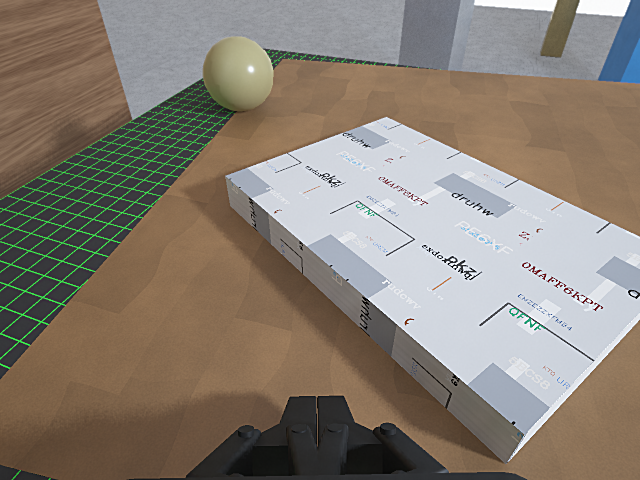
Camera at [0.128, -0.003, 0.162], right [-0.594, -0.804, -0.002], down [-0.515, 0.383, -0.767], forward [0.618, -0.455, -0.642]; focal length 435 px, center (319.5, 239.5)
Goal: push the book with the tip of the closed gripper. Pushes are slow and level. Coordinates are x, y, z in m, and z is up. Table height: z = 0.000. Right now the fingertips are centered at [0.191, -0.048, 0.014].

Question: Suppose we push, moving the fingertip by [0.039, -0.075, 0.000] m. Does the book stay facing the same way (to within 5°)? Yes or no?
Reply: Yes

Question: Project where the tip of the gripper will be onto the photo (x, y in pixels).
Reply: [393, 271]

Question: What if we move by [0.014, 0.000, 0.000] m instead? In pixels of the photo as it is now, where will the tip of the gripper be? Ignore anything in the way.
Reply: [295, 391]
